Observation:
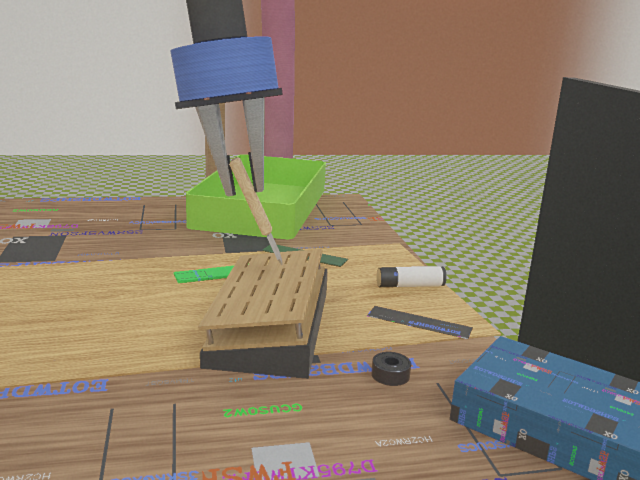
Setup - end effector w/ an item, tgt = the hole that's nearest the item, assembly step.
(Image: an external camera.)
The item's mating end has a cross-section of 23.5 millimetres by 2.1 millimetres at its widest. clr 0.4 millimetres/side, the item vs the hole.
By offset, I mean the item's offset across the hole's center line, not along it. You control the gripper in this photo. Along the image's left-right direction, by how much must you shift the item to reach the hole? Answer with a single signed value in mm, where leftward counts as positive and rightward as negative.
+1.4 mm

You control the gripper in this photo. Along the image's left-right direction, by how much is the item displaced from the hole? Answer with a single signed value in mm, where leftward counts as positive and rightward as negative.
-1.4 mm

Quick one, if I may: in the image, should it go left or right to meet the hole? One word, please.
left

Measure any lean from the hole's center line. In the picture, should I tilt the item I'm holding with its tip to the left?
Yes

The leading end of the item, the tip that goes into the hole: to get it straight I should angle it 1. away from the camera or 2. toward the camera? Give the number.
1

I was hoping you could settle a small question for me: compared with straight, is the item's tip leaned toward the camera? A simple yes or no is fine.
Yes
